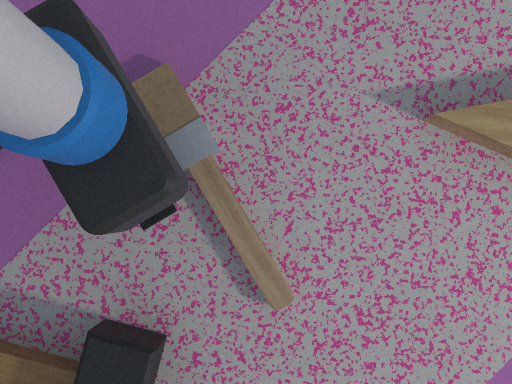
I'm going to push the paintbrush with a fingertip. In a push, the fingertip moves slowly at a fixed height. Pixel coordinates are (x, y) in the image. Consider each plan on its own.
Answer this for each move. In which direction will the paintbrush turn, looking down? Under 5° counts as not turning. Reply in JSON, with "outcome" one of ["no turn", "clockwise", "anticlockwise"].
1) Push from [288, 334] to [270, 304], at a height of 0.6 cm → {"outcome": "no turn"}
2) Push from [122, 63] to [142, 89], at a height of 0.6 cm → {"outcome": "no turn"}
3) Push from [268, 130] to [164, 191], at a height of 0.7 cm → {"outcome": "anticlockwise"}
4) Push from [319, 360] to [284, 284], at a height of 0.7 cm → {"outcome": "no turn"}
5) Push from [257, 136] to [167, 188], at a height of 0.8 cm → {"outcome": "anticlockwise"}
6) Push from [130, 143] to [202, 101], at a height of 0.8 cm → {"outcome": "clockwise"}
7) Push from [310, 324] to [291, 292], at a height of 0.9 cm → {"outcome": "no turn"}
